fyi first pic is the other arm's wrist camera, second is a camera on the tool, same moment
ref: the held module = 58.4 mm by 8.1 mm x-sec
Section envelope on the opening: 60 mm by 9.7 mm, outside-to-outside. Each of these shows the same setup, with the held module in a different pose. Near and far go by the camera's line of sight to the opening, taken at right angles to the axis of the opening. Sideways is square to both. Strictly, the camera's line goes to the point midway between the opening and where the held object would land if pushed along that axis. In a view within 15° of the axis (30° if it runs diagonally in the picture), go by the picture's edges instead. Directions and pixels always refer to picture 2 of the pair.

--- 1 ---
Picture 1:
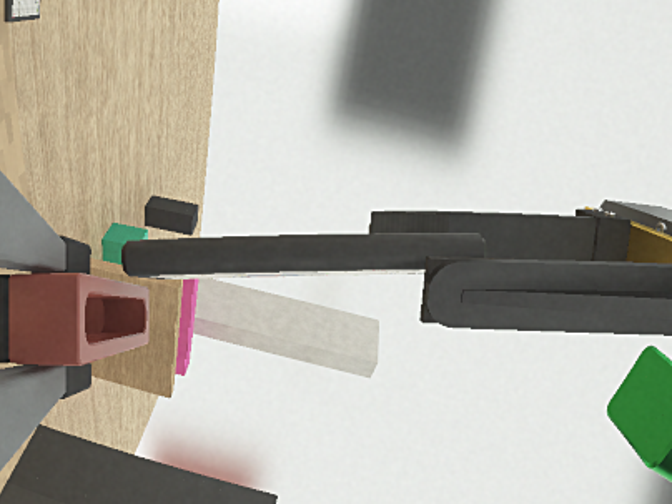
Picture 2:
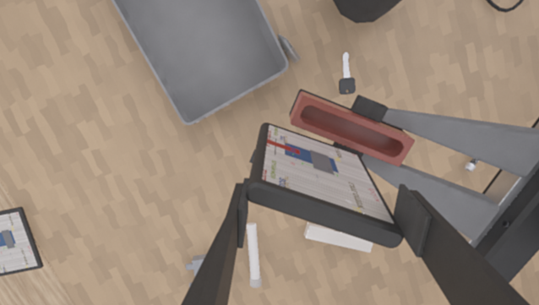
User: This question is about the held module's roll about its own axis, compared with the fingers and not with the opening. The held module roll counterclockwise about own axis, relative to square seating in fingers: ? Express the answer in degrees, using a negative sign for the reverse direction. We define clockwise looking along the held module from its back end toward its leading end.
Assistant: -17
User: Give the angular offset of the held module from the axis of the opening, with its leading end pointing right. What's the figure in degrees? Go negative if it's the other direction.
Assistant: 1
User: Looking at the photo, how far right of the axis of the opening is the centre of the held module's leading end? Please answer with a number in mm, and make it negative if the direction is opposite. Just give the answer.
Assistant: -23.1
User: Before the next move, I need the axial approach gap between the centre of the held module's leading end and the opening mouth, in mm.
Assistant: 1.7 mm

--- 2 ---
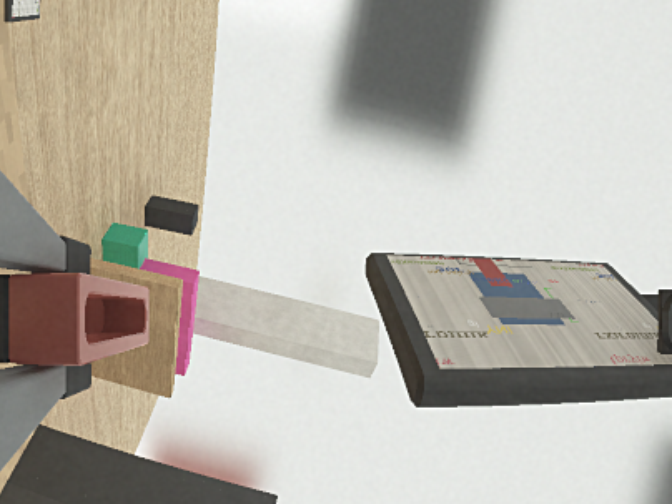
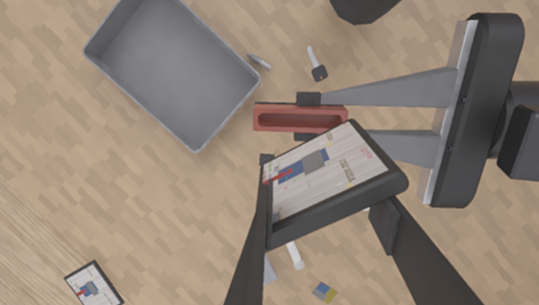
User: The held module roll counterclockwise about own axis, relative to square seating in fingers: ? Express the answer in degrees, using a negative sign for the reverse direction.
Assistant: 31
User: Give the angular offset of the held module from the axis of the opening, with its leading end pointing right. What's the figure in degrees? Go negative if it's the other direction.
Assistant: 0
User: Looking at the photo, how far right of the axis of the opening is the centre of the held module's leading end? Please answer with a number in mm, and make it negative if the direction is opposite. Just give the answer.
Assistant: 0.0
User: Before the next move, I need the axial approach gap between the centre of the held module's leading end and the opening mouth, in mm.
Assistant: 62.4 mm

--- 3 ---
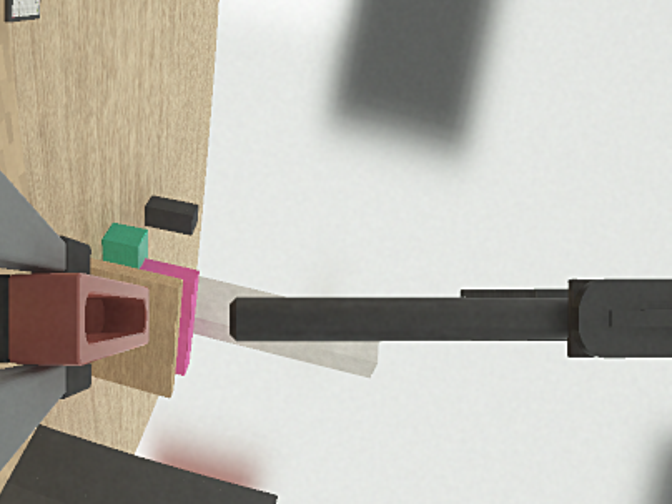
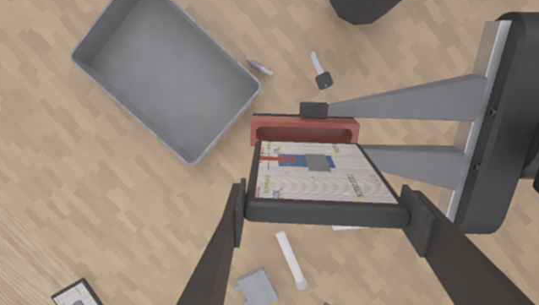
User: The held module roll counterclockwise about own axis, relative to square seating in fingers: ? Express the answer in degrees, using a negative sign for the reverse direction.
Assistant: 0
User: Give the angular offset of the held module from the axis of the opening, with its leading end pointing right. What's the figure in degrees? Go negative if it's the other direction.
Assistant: 0
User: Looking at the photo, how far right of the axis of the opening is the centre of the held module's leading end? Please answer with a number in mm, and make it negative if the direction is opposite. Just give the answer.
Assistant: 0.0
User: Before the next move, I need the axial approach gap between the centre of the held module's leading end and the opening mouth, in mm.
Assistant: 26.3 mm

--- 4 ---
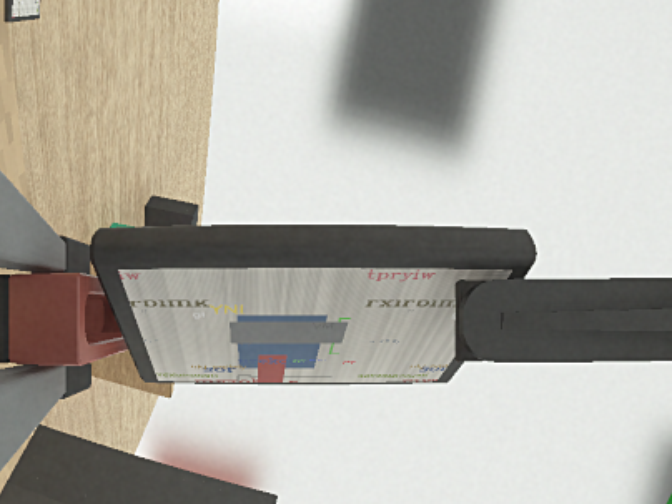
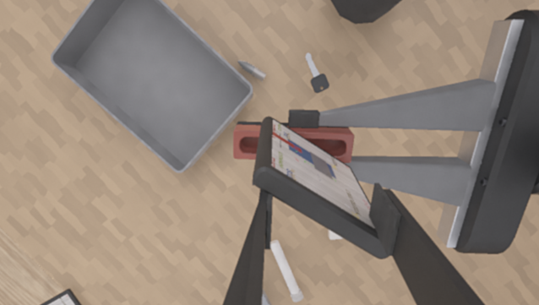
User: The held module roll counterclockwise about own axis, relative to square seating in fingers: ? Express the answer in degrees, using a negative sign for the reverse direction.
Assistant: -31
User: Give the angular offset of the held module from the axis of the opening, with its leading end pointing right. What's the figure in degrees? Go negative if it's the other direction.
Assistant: 0
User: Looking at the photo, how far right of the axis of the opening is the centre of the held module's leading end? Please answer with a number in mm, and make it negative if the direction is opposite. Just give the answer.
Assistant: 7.8
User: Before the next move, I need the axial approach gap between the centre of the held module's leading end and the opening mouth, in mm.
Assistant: 1.6 mm
